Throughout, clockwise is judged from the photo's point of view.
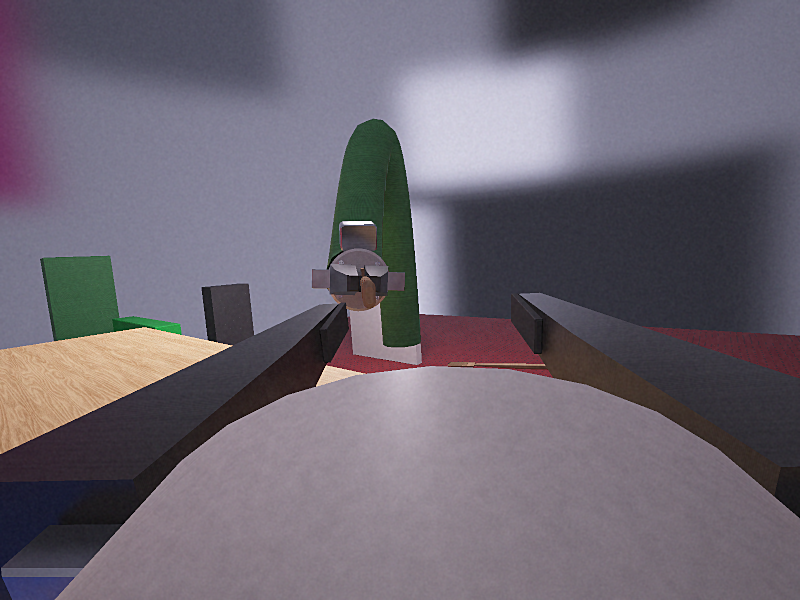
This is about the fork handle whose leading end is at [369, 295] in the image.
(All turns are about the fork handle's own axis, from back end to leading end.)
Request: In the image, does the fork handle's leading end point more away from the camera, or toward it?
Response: Toward
